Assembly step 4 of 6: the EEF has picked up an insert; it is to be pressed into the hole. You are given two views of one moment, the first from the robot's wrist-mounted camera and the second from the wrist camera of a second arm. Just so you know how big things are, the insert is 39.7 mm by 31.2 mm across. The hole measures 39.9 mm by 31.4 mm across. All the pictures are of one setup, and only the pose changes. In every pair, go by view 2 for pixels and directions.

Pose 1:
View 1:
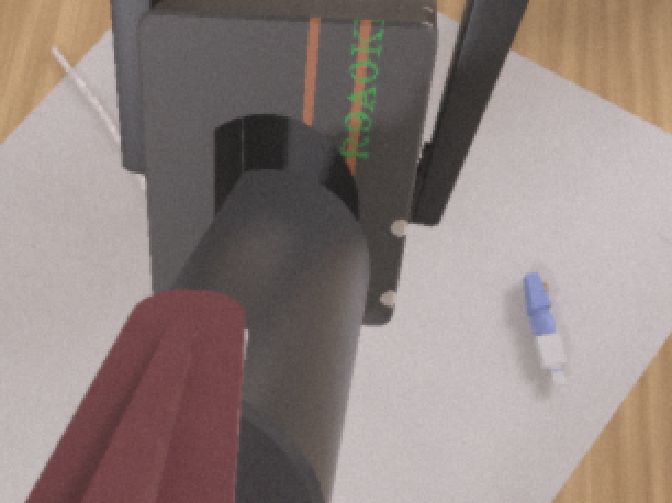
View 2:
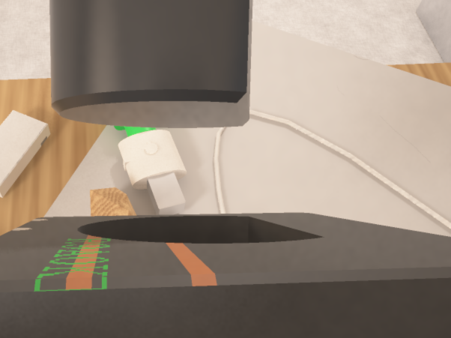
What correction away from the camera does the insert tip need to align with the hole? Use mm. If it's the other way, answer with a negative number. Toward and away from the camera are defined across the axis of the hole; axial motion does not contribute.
-3.9
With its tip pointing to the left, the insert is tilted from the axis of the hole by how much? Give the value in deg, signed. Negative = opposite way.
1.2
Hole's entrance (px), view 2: (206, 225)
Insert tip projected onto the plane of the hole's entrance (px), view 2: (177, 223)

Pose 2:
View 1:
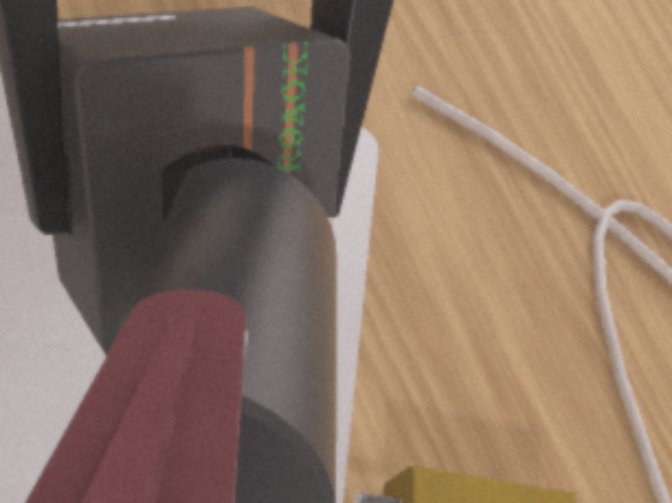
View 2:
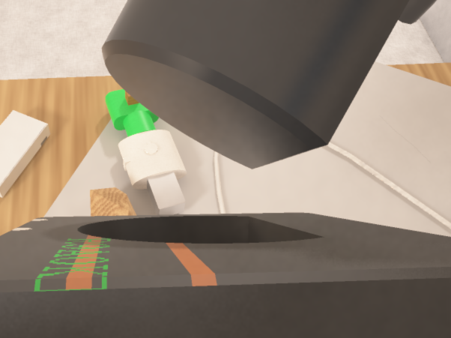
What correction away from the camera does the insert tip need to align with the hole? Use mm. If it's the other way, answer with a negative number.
2.1
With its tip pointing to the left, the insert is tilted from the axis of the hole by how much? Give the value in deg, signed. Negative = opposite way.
29.0
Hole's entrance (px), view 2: (206, 225)
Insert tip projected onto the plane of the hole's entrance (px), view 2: (216, 227)

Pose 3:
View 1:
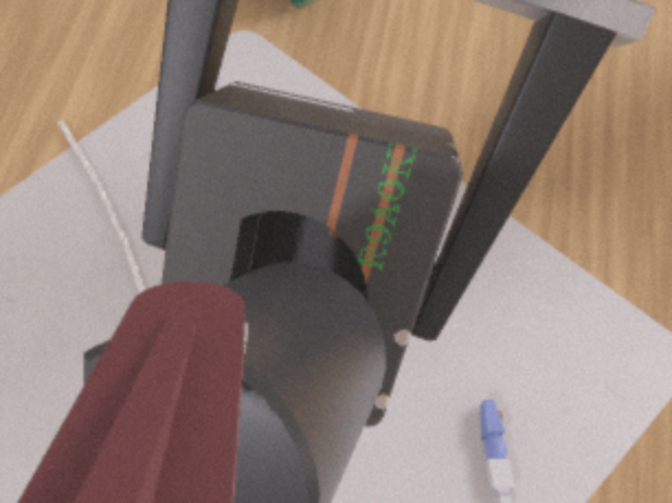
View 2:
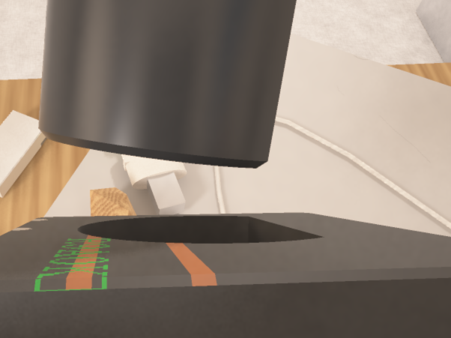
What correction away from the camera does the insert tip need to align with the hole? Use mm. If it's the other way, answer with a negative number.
-5.4
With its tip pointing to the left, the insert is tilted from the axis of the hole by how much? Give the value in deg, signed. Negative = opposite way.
8.2
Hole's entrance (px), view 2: (206, 225)
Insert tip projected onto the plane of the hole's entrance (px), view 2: (161, 222)

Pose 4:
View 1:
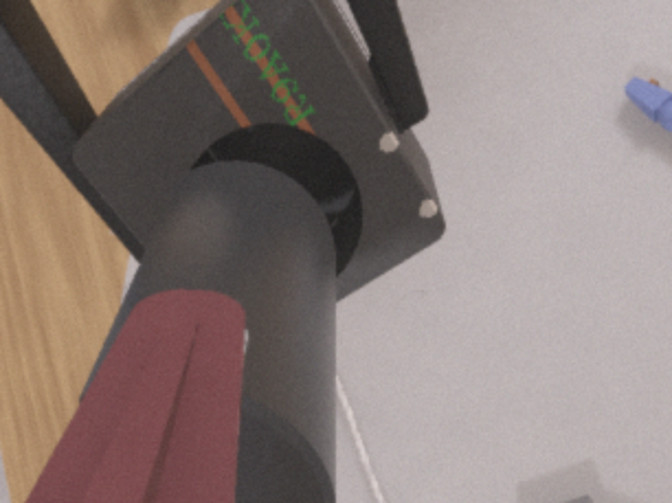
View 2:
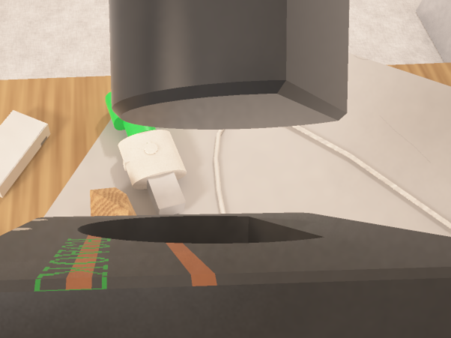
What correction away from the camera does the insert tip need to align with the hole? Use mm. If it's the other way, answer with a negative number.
0.6
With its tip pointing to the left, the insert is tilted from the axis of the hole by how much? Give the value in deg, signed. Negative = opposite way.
-0.3
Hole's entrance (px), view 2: (206, 225)
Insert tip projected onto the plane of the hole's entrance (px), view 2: (244, 226)

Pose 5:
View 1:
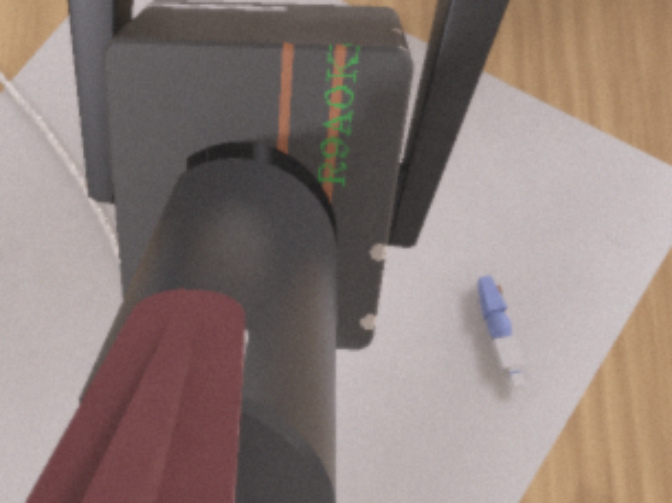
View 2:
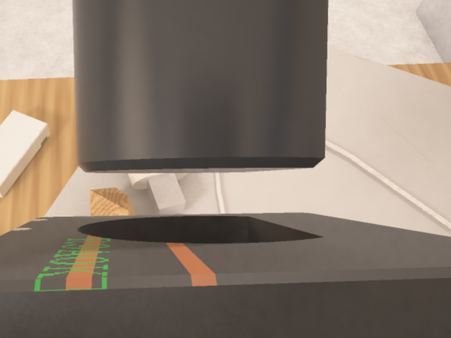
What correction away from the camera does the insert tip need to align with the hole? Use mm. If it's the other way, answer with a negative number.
0.0
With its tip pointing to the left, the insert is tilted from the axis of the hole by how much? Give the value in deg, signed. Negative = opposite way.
0.0
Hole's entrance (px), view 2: (206, 225)
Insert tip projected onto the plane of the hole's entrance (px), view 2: (206, 225)
